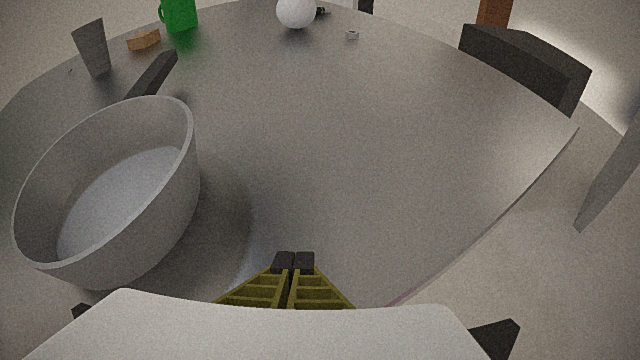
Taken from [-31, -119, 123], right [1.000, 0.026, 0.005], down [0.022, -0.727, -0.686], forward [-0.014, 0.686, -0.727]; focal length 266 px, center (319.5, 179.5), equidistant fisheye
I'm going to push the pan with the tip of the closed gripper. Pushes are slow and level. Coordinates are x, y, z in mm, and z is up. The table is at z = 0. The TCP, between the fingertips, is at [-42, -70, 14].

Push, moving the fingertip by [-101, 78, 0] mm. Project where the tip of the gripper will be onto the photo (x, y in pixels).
[166, 151]

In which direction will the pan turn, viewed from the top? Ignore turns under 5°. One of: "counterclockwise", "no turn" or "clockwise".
counterclockwise
